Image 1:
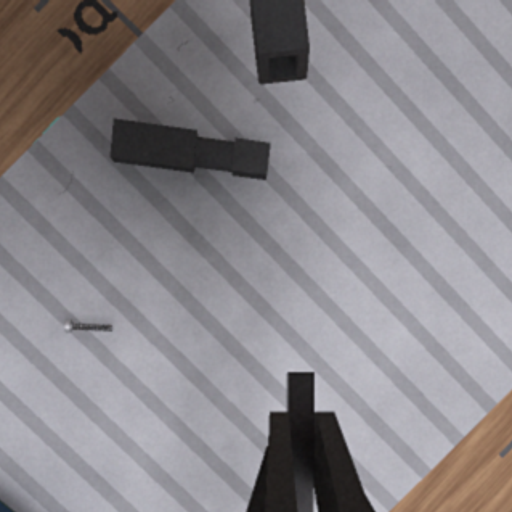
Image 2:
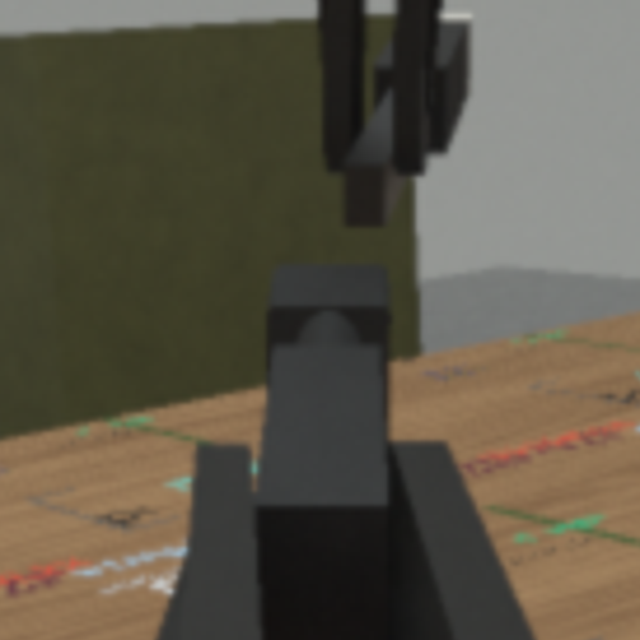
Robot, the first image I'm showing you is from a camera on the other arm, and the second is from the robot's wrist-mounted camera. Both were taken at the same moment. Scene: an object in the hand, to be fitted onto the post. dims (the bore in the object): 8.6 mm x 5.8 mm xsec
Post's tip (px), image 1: (300, 372)
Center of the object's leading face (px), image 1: (283, 67)
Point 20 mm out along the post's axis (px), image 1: (300, 273)
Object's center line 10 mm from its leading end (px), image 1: (277, 18)
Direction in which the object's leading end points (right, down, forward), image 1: [0.11, 0.99, -0.02]
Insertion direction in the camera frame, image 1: [0.00, 1.00, -0.03]
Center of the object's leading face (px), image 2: (330, 333)
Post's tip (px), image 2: (364, 195)
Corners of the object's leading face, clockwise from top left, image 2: (273, 264), (388, 264), (386, 401), (274, 400)
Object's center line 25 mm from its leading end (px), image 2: (327, 419)
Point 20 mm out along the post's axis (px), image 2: (344, 232)
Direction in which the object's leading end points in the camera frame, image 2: [0.04, -0.28, 0.96]
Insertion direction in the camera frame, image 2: [0.15, -0.28, 0.95]
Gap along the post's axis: 61.9 mm
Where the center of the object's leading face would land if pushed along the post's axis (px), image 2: (394, 194)
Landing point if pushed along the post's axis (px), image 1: (281, 372)
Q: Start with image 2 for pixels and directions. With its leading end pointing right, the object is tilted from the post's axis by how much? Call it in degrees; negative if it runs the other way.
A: -6.7
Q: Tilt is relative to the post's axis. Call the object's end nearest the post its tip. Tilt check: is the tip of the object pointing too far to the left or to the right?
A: left
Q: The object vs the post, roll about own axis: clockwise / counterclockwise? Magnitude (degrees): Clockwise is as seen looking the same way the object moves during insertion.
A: Clockwise, 0.7°
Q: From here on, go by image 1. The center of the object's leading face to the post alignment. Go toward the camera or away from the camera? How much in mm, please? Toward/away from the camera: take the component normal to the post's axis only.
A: Away, 0.3 mm
